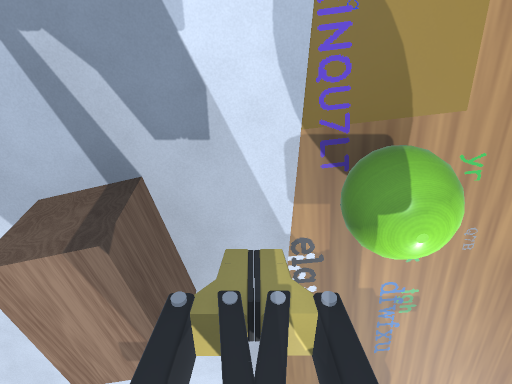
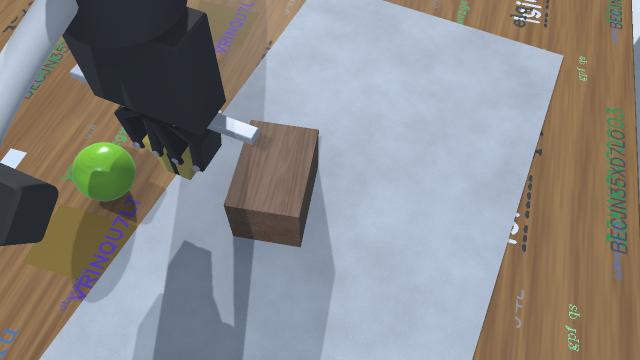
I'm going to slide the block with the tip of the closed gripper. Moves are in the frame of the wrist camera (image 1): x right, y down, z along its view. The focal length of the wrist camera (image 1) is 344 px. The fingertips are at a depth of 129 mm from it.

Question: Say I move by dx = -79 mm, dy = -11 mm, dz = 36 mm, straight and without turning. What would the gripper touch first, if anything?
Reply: The block

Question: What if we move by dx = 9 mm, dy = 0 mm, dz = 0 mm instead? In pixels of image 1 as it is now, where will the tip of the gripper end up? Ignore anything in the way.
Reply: [277, 269]

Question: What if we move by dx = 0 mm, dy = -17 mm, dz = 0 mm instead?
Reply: [254, 223]

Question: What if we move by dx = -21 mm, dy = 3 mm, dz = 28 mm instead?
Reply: [209, 262]
